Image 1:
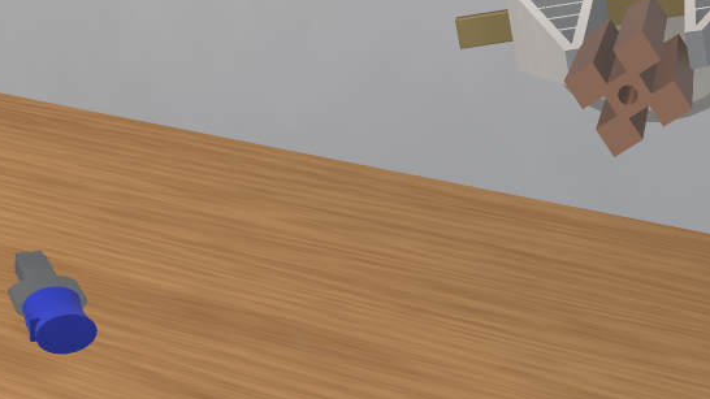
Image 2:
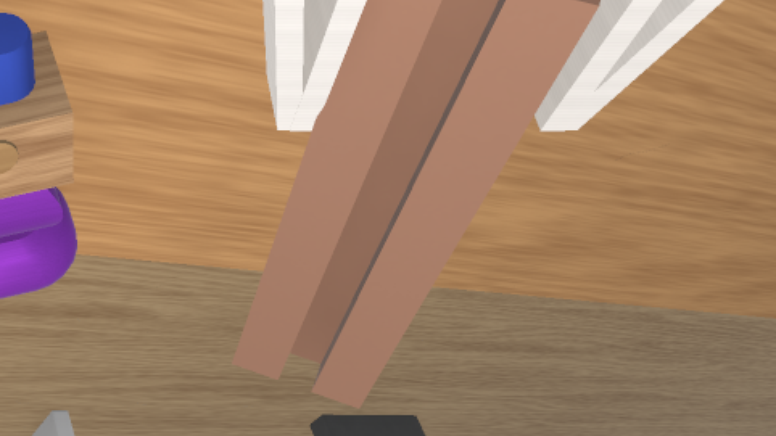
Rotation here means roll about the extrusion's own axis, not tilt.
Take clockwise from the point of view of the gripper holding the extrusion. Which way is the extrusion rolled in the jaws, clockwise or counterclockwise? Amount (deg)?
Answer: clockwise, 24°

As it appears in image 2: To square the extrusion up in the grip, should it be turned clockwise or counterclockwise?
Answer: counterclockwise
